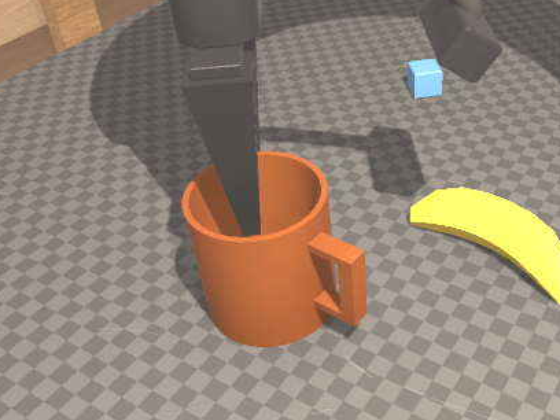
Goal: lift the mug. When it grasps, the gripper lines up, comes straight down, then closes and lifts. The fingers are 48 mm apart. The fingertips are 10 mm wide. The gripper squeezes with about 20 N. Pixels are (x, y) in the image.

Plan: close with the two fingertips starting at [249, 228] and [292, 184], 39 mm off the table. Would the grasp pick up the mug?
Yes.
